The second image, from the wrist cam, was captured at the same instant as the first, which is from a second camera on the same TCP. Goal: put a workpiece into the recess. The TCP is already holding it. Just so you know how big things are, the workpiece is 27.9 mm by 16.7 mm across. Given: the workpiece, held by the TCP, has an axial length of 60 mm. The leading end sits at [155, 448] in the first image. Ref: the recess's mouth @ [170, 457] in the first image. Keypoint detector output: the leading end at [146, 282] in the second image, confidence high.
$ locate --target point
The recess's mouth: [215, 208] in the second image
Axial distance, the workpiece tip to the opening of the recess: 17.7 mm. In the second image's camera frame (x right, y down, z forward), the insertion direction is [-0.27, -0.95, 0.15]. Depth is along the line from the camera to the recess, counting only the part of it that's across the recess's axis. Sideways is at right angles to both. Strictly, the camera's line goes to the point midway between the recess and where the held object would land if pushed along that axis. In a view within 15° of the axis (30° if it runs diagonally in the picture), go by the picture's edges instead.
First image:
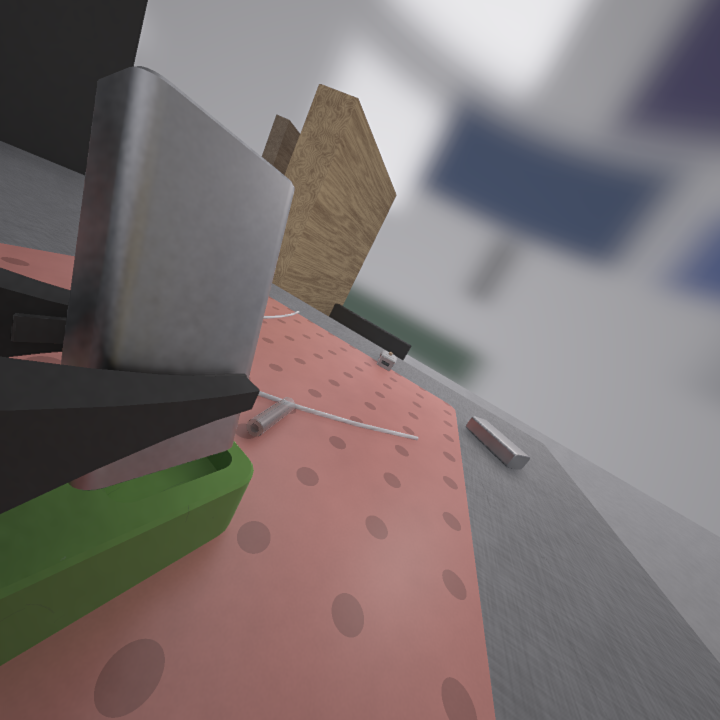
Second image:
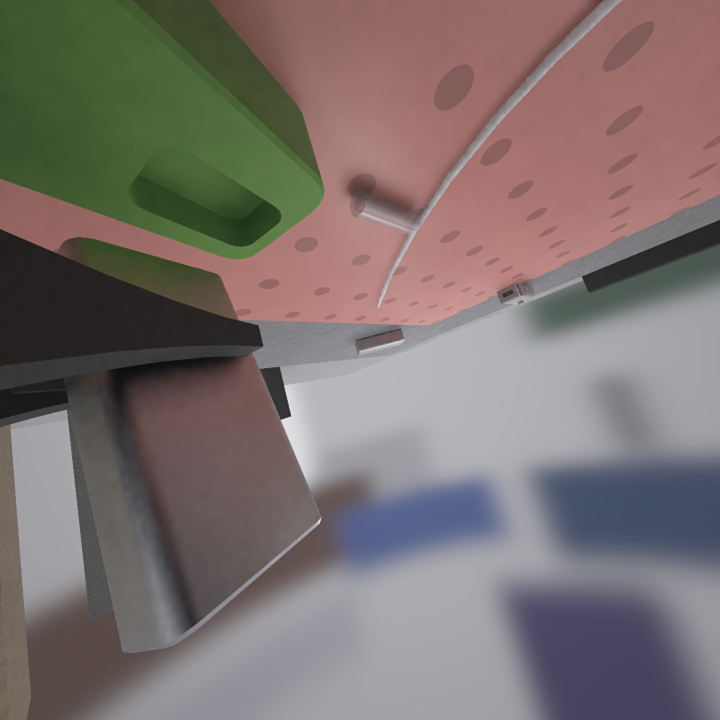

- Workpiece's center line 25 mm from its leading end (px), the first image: [177, 333]
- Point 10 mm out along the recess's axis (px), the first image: [181, 429]
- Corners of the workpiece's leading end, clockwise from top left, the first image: [50, 448], [198, 420], [233, 448], [80, 495]
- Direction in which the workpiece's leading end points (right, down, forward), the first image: [-0.29, 0.95, 0.15]
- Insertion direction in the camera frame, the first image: [-0.46, 0.85, 0.26]
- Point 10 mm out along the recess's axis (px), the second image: [223, 244]
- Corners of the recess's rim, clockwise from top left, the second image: [165, 136], [288, 215], [244, 250], [119, 200]
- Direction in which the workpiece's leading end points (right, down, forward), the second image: [-0.45, -0.86, 0.24]
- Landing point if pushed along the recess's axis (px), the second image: [134, 211]
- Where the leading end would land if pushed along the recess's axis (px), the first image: [134, 508]
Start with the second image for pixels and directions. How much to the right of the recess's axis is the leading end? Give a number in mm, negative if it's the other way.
-16.4
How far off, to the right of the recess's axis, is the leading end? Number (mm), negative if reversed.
-16.4
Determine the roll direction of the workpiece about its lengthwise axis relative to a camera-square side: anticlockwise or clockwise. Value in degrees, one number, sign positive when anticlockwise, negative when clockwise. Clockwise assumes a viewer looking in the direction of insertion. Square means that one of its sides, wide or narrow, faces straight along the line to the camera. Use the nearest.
-30
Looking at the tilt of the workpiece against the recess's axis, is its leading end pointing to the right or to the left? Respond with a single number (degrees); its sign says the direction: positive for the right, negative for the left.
-7
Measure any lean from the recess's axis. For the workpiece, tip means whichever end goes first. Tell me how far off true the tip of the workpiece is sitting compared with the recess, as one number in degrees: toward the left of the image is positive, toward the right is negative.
7°
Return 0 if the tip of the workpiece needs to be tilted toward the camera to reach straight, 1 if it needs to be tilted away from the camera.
0
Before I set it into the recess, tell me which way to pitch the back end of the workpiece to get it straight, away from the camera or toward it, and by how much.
Away from the camera by 11°
